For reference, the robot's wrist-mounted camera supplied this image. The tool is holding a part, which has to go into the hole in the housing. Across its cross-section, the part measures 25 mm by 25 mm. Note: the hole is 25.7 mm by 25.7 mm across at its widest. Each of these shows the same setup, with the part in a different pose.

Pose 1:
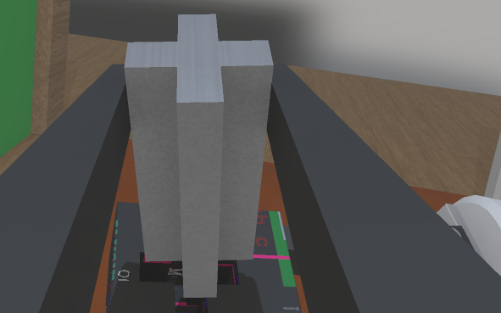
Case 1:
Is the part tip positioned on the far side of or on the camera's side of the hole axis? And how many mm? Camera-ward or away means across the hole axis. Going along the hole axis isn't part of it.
Camera's side, 1.9 mm
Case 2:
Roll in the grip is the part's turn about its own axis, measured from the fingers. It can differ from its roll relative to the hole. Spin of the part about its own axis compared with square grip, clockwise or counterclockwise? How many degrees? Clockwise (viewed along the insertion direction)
Counterclockwise, 1°
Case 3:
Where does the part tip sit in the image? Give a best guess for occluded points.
(198, 246)
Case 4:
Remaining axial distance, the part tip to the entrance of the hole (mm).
13.2 mm

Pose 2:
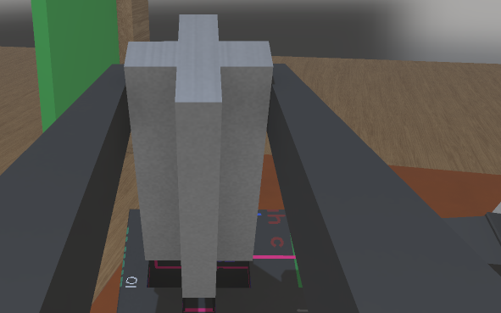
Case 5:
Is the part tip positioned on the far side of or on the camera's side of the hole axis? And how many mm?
0.0 mm
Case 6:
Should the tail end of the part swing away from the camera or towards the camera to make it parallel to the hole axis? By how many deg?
0°
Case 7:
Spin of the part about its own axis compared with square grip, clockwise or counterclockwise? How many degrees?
0°
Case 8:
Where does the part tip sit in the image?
(198, 246)
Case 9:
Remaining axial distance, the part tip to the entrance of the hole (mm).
11.3 mm

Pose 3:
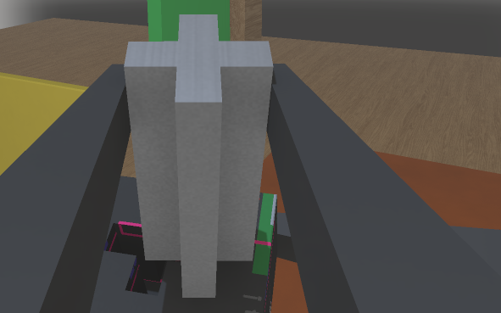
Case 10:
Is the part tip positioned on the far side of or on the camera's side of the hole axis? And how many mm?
Camera's side, 5.8 mm
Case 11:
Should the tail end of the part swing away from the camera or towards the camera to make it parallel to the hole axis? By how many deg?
0°
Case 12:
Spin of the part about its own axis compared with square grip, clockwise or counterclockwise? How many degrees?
0°
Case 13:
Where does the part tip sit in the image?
(198, 246)
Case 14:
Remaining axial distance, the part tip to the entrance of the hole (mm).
3.5 mm

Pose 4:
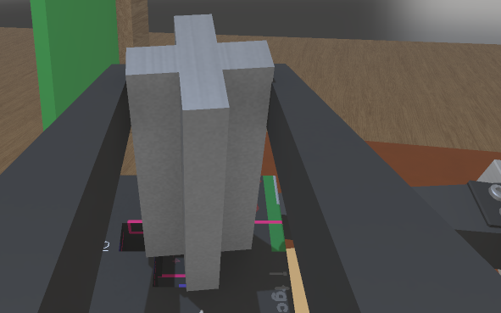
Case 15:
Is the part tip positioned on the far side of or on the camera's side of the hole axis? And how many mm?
Camera's side, 2.7 mm
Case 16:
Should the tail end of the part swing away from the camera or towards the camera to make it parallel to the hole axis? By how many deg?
Away, 1°
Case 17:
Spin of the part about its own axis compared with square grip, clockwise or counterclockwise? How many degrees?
Counterclockwise, 5°
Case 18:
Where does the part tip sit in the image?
(197, 239)
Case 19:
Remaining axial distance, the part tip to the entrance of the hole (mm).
2.8 mm

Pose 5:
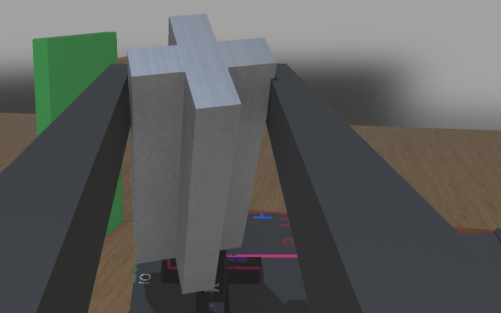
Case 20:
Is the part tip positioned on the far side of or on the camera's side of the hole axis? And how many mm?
Camera's side, 0.9 mm
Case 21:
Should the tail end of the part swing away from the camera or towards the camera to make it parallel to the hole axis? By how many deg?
Away, 9°
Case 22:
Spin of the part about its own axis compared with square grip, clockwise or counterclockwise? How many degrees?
Counterclockwise, 12°
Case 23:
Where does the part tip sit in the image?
(187, 241)
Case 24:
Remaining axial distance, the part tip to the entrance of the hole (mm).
11.4 mm

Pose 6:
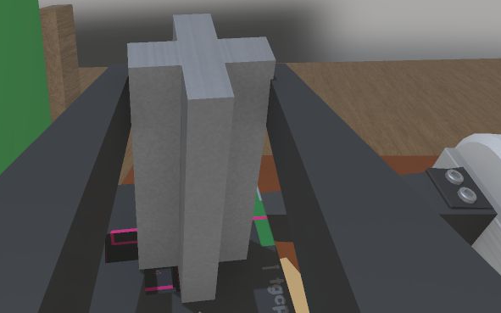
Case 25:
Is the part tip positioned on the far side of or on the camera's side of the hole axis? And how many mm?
Camera's side, 2.6 mm
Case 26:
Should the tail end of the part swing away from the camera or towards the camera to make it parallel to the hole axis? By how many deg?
0°
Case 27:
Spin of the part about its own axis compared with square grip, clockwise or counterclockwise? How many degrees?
Counterclockwise, 7°
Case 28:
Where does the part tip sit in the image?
(191, 250)
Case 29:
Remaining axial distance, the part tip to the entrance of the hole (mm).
0.8 mm

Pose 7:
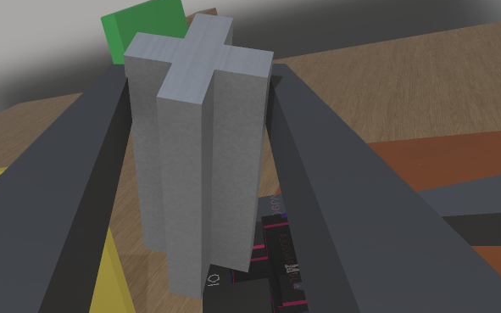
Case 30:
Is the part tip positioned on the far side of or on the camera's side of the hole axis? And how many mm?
Far side, 7.8 mm
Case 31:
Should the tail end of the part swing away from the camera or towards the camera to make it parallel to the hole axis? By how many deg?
Away, 5°
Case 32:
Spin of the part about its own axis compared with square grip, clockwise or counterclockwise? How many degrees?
Clockwise, 14°
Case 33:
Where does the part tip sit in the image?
(198, 246)
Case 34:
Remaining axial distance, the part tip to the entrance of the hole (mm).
5.2 mm

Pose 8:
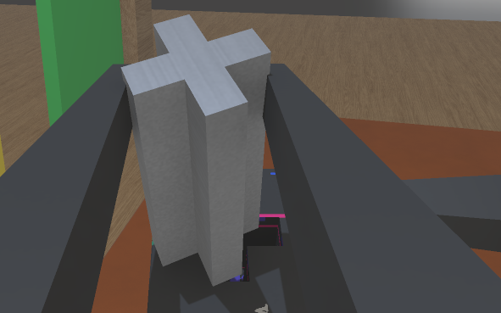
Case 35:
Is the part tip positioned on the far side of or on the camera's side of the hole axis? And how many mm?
Camera's side, 2.9 mm
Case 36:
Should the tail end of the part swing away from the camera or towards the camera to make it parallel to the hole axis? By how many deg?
0°
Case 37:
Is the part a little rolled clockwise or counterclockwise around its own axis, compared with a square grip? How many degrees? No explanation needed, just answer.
Counterclockwise, 22°
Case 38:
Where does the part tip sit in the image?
(205, 233)
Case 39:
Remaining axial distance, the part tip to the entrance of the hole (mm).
2.9 mm
